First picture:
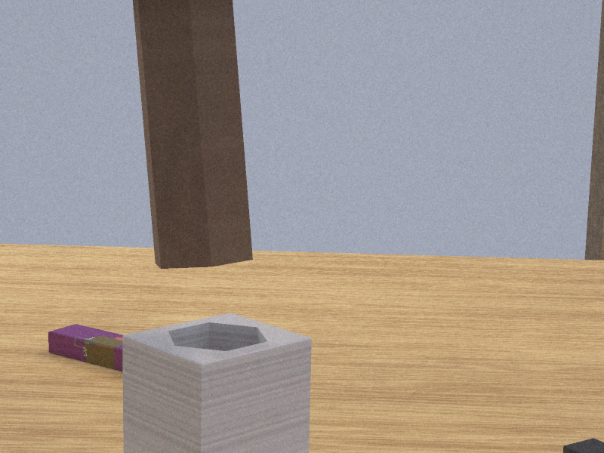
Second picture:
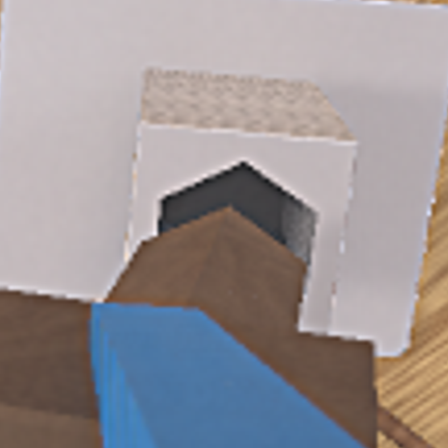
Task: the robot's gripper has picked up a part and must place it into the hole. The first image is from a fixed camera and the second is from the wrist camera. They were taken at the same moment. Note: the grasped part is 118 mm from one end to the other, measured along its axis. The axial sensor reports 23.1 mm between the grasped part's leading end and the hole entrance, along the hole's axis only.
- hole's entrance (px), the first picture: (217, 336)
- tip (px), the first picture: (203, 261)
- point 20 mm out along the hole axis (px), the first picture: (217, 272)
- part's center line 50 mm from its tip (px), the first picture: (189, 95)
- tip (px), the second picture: (217, 297)
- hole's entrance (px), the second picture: (233, 248)
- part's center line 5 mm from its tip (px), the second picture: (214, 306)
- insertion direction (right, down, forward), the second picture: [0.14, -0.29, 0.95]
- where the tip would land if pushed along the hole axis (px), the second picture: (212, 261)
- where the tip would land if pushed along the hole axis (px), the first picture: (203, 335)

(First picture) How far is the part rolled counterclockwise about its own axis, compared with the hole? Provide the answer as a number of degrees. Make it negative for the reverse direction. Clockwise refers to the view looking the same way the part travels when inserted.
0

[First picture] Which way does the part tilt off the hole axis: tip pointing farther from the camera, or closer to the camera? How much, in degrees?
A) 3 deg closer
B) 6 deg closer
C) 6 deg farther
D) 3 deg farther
B

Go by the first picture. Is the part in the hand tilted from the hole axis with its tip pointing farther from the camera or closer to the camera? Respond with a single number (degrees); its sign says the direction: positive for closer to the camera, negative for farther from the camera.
6

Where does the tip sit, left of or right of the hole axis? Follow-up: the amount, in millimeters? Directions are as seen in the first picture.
left, 4.4 mm

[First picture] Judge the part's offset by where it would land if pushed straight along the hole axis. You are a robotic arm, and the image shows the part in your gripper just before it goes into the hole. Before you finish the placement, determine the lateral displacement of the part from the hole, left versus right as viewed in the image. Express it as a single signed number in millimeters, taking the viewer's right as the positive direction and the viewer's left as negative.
-4.4 mm
